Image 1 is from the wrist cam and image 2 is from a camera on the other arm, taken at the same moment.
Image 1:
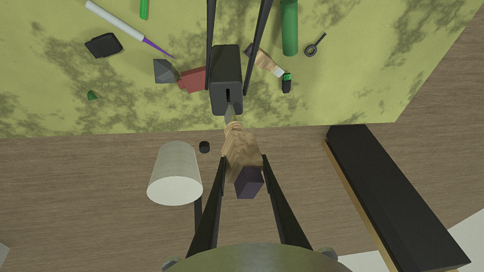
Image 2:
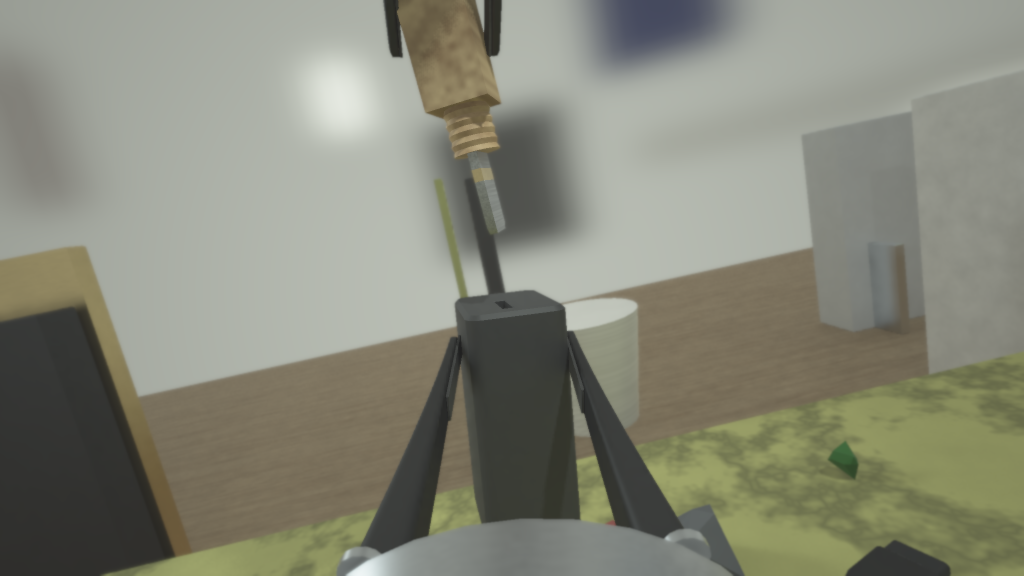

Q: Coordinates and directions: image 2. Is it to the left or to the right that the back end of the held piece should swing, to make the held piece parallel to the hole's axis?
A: Right

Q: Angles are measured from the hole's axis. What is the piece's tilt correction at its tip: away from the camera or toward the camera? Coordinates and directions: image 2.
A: The tip needs 2° toward the camera.

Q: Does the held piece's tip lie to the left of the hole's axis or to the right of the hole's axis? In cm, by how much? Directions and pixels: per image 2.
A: 0.0 cm

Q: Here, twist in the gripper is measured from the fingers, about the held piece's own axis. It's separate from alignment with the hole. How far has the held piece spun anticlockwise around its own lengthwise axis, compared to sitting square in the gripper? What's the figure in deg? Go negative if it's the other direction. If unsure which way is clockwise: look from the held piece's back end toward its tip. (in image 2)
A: -23

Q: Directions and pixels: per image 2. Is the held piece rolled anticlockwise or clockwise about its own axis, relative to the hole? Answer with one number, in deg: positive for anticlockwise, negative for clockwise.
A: -22
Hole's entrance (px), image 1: [228, 95]
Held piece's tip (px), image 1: [227, 110]
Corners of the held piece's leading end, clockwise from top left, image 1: [228, 104], [231, 104], [226, 116], [224, 115]
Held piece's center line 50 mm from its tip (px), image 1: [241, 157]
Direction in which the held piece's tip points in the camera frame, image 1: [-0.22, -0.69, 0.69]
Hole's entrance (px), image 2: [503, 304]
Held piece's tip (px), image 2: [498, 231]
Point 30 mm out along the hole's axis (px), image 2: [494, 203]
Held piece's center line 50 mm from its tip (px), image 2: [451, 53]
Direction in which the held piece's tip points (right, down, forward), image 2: [0.25, 0.95, 0.18]
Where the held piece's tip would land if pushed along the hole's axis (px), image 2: [504, 304]
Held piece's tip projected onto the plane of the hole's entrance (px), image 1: [227, 94]
